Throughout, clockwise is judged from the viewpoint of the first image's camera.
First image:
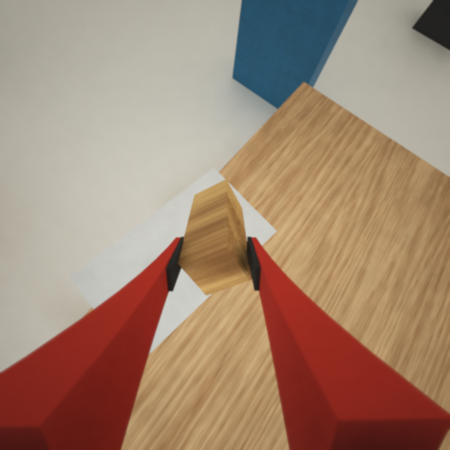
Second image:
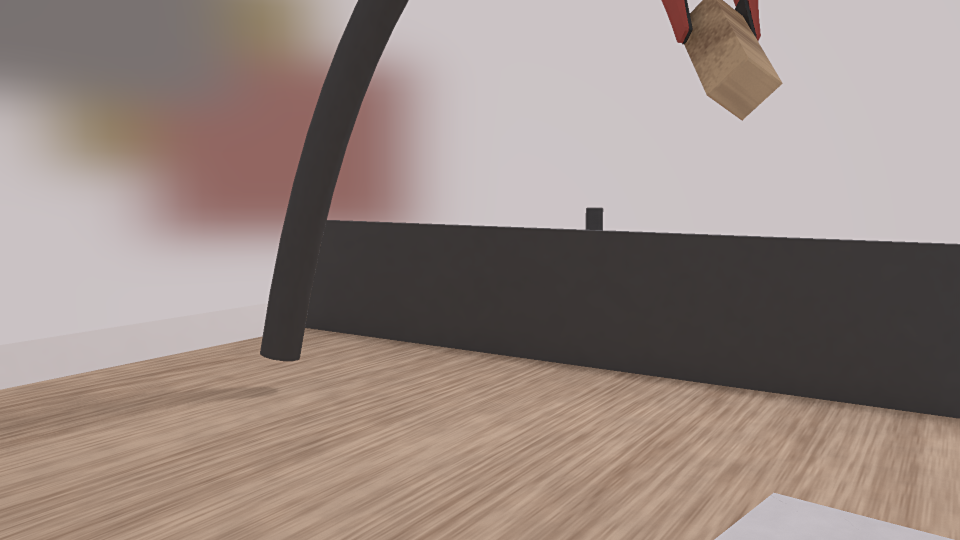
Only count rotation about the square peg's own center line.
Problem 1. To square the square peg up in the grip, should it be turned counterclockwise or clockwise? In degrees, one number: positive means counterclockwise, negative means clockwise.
-28
